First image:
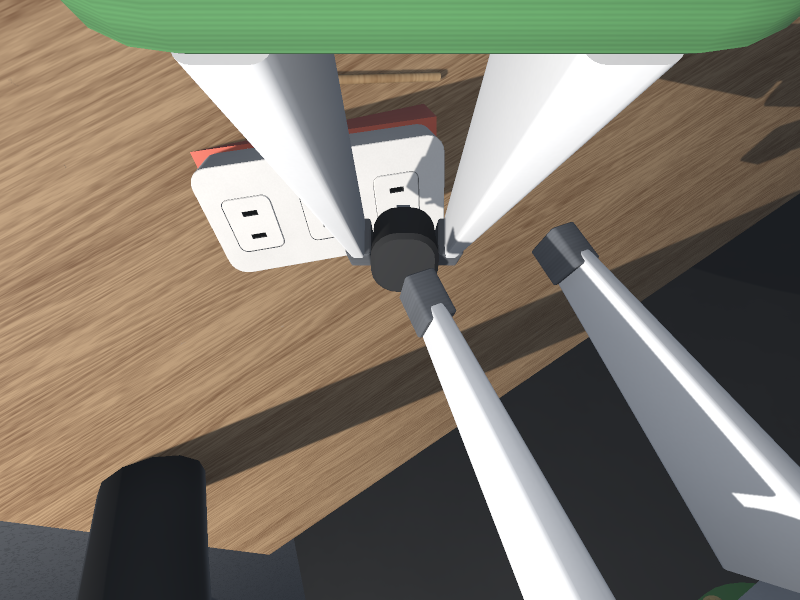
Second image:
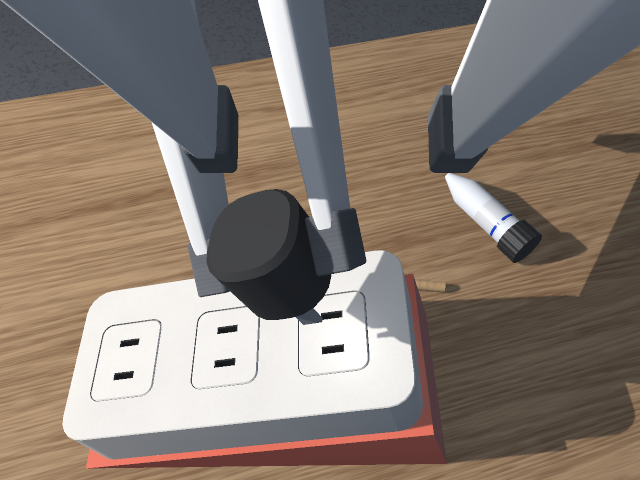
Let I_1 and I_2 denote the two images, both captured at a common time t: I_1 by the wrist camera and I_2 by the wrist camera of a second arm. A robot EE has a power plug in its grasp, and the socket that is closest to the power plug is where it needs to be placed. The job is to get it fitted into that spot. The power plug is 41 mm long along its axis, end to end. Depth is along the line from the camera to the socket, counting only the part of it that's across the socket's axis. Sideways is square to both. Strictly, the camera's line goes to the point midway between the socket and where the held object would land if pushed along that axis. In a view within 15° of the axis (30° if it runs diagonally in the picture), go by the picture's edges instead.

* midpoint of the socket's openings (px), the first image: (397, 201)
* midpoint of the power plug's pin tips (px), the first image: (403, 218)
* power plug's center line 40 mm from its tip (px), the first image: (404, 265)
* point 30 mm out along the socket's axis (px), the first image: (409, 227)
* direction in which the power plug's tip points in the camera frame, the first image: [0.00, -0.66, 0.75]
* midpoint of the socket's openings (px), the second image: (332, 331)
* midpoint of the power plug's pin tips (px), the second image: (314, 303)
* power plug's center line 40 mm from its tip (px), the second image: (251, 232)
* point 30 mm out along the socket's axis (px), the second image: (309, 286)
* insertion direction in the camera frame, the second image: [0.24, 0.57, 0.79]
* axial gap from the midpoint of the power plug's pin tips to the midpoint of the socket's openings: 19.8 mm
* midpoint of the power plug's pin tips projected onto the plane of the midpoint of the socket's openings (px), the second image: (329, 332)
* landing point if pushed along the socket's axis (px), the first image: (395, 201)
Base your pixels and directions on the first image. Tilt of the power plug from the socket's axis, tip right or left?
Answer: right
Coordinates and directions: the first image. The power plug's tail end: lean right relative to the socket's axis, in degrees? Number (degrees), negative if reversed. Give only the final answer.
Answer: -10
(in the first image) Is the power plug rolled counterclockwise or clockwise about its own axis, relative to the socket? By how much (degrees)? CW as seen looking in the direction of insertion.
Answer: clockwise, 5 degrees
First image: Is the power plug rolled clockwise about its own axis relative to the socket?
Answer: yes
